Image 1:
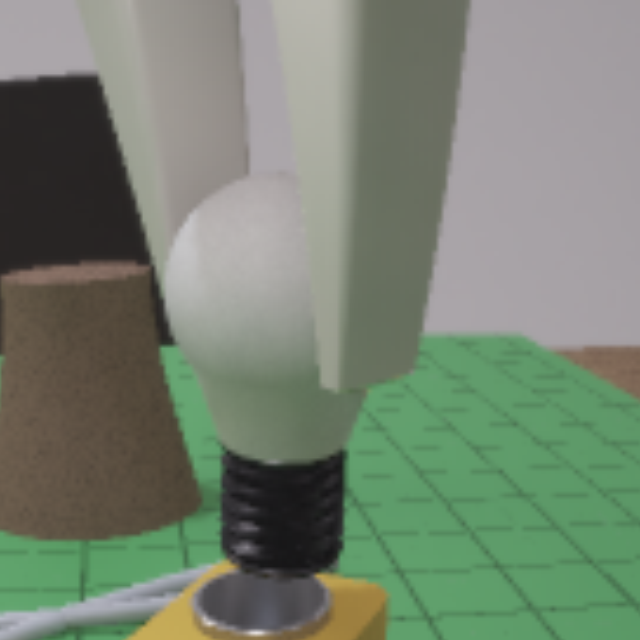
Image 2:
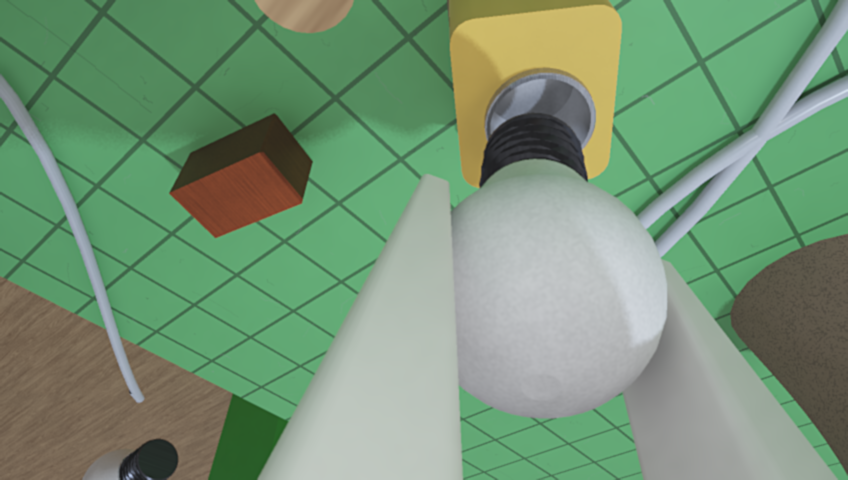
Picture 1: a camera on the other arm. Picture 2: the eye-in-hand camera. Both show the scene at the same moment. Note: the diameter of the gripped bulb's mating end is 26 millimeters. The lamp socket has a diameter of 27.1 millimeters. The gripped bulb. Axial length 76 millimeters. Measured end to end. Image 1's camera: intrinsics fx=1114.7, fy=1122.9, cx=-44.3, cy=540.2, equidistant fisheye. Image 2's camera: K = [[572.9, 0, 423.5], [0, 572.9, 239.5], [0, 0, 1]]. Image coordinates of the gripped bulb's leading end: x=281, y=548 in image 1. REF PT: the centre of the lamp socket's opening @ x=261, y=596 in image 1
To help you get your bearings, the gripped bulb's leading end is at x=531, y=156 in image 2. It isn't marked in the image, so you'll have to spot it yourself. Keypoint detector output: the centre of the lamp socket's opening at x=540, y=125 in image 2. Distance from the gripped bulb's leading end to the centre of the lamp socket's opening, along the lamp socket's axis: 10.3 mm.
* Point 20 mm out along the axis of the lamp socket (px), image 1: x=258, y=507
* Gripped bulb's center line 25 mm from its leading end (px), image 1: x=283, y=437
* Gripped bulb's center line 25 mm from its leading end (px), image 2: x=533, y=207
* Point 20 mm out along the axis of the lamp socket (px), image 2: x=550, y=165
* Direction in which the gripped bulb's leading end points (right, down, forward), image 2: [0.13, -0.59, 0.80]
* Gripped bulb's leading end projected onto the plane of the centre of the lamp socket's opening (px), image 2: x=527, y=136
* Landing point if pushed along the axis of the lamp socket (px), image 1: x=282, y=593

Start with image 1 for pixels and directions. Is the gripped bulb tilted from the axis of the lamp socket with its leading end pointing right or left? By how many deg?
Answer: 3 deg left

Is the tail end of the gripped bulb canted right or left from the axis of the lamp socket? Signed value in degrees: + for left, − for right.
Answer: -3

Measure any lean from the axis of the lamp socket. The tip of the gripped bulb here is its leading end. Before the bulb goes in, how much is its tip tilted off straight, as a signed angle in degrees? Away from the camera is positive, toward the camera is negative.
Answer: +6°

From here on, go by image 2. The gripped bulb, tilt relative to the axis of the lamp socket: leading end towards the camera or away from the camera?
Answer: Away

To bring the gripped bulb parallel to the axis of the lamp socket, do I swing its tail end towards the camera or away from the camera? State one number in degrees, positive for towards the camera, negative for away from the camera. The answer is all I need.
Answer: -5
